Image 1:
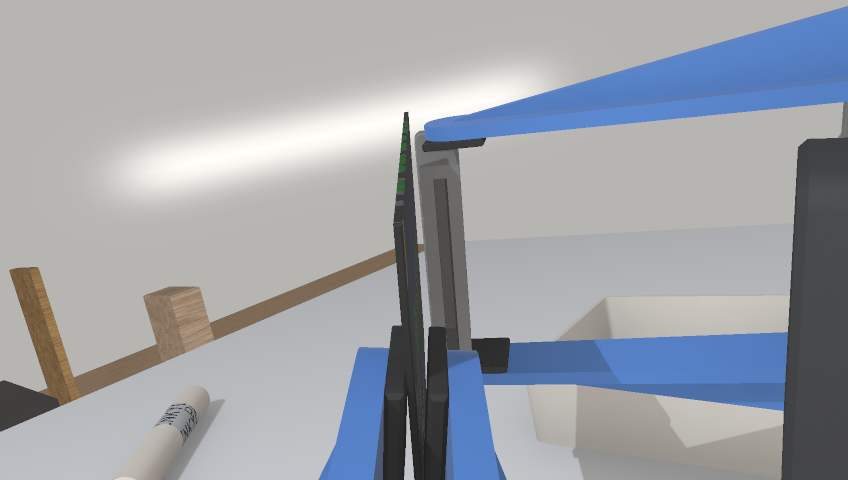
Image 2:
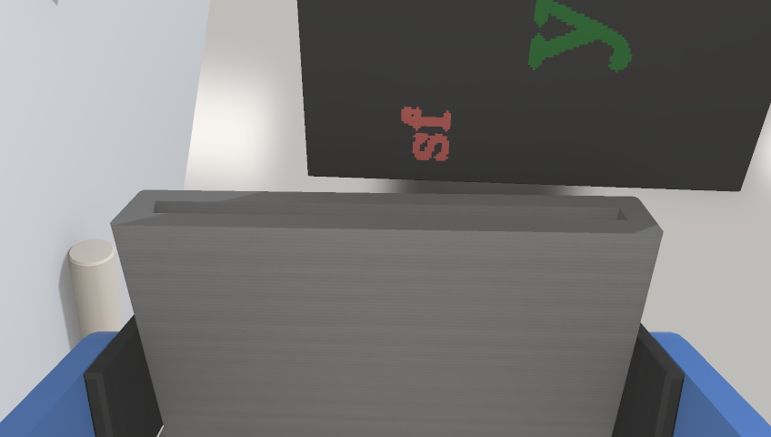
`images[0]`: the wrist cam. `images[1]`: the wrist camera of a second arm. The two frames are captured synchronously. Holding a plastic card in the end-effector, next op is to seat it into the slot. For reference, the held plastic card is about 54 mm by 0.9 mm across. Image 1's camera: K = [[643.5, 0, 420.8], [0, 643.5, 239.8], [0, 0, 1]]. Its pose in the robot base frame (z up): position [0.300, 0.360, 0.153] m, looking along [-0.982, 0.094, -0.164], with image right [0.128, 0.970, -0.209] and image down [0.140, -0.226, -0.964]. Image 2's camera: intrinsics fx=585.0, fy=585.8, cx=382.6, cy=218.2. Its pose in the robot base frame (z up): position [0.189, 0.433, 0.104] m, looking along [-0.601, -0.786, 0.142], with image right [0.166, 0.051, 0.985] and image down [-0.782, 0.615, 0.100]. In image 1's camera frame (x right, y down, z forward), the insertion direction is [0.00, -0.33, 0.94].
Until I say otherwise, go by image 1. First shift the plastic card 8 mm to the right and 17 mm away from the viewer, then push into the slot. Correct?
Yes. It's already straight, so go ahead.
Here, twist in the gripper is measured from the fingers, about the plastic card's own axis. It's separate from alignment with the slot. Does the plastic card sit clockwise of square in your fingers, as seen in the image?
No
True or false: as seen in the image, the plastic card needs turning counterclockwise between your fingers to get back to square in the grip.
False
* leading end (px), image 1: (414, 227)
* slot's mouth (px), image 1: (448, 290)
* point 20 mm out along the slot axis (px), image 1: (452, 327)
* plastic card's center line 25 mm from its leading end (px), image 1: (415, 264)
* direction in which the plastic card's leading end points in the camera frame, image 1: [-0.01, -0.32, 0.95]
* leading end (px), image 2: (519, 182)
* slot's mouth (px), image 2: (382, 210)
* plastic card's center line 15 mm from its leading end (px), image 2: (534, 64)
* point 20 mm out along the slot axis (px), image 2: (380, 36)
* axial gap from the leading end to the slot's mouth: 1 mm
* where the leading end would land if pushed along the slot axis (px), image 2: (518, 187)
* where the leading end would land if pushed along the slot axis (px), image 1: (414, 226)
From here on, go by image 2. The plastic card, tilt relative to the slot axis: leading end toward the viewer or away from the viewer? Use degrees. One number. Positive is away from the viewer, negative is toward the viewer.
1
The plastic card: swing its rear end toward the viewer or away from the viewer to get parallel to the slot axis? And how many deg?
1 deg away
